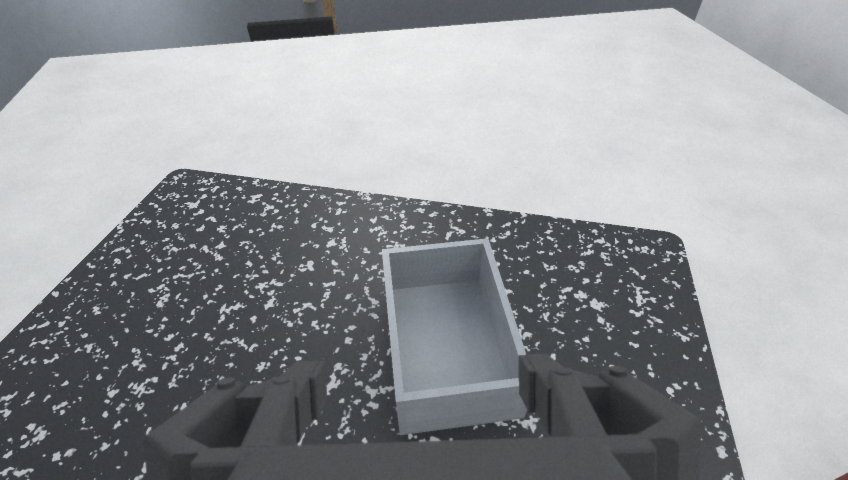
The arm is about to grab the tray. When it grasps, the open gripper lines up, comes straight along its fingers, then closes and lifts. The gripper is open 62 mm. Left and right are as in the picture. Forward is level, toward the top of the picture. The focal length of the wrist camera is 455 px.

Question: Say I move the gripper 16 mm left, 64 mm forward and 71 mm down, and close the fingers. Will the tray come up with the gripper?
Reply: Yes

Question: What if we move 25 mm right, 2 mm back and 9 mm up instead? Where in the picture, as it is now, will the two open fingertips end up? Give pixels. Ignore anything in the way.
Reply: (402, 371) and (605, 364)

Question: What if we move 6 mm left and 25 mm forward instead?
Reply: (319, 314) and (490, 309)

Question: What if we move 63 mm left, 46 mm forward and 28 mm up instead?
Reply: (155, 219) and (332, 214)

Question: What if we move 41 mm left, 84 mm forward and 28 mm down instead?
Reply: (279, 251) and (404, 247)
